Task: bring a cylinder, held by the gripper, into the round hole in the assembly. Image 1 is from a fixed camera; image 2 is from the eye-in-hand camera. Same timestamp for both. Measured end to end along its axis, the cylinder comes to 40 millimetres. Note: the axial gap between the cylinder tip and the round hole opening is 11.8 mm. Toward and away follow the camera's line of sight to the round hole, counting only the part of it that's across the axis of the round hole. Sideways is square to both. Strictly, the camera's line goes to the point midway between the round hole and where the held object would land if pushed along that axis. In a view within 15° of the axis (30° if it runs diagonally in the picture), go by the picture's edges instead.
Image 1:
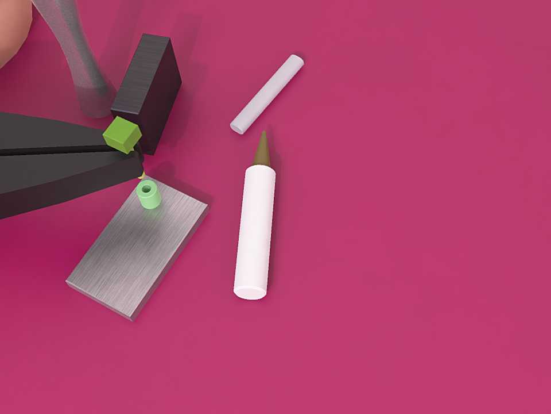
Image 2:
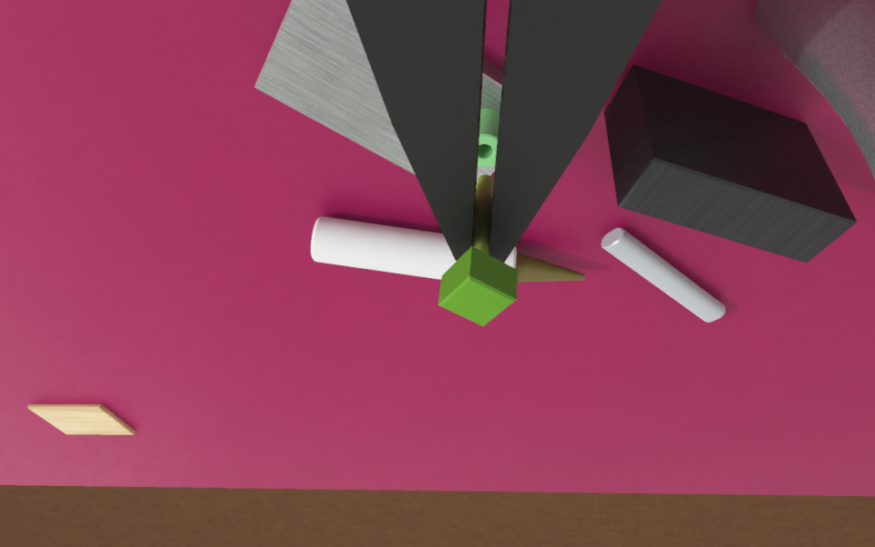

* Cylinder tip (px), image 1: (141, 175)
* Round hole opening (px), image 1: (146, 188)
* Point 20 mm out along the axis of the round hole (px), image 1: (137, 167)
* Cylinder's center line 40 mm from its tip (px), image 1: (119, 129)
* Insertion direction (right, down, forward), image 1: [0.06, 0.49, 0.87]
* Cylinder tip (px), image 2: (485, 181)
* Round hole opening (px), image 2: (484, 151)
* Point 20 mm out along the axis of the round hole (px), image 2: (480, 203)
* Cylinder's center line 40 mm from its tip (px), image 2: (476, 303)
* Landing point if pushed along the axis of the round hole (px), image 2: (487, 151)
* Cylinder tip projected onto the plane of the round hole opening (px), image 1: (146, 187)
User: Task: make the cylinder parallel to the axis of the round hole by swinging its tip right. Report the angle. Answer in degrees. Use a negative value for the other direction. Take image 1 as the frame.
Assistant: -2
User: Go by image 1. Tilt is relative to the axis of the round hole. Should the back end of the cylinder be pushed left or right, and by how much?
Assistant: Right, 2°
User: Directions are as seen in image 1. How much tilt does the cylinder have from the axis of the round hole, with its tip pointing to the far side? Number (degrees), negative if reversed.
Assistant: -1
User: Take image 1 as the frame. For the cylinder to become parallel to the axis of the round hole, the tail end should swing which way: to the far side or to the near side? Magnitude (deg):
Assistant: Near side, 1°
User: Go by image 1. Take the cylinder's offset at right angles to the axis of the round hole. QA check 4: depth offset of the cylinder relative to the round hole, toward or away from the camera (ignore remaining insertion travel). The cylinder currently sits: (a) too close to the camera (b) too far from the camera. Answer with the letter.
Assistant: b
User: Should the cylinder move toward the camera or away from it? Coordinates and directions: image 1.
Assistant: toward
